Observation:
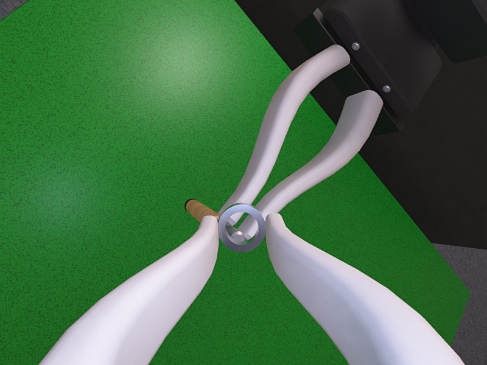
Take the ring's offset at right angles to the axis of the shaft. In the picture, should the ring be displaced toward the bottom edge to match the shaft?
Yes
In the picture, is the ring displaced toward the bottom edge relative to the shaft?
No
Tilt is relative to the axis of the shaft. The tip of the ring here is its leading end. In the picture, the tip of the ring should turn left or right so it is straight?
left
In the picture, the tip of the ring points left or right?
right
